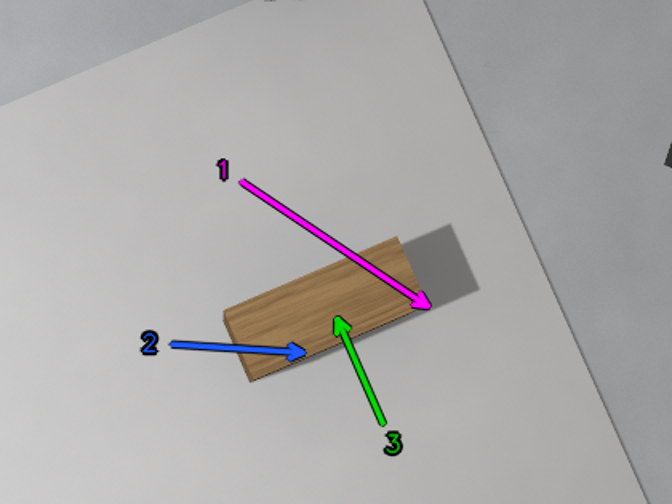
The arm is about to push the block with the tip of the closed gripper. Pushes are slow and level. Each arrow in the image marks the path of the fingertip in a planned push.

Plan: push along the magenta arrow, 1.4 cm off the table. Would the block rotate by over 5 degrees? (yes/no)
yes
